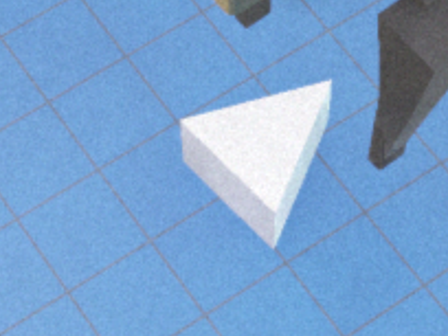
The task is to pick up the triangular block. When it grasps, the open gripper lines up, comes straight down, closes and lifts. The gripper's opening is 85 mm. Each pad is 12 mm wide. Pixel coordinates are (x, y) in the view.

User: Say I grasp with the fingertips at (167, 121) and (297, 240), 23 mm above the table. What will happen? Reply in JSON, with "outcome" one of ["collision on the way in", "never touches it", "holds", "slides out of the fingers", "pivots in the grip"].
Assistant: {"outcome": "holds"}
